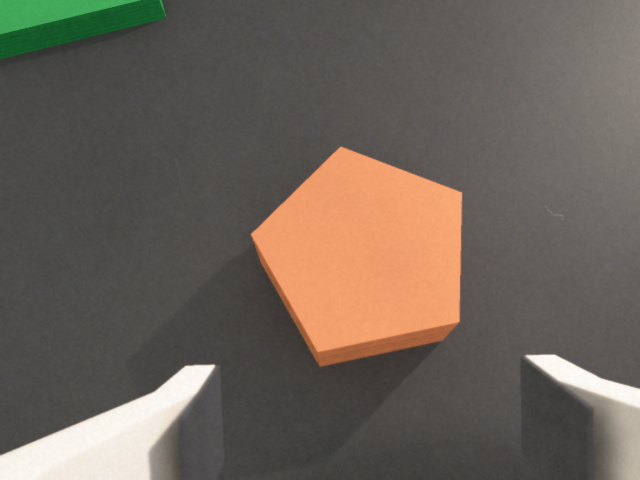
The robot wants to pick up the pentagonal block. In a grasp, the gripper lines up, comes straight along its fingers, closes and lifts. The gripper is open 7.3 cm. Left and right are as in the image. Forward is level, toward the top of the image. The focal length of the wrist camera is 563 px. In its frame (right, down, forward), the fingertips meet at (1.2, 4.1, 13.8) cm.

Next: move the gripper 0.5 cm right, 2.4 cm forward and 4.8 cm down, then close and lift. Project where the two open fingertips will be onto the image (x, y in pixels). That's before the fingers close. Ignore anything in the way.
(267, 349) and (481, 342)

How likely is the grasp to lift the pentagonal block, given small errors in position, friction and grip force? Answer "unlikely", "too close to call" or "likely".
unlikely
